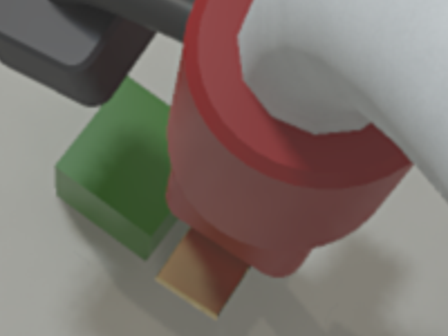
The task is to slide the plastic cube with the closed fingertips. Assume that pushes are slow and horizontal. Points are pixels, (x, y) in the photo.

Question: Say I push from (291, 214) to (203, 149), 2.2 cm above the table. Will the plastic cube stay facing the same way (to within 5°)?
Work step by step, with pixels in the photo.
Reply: In the photo, it goes mostly left.
The center of mass is at (136, 170).
The push's line passes above the center of mass.
Pushing left, above the center of mass, turns it counterclockwise.
Answer: No
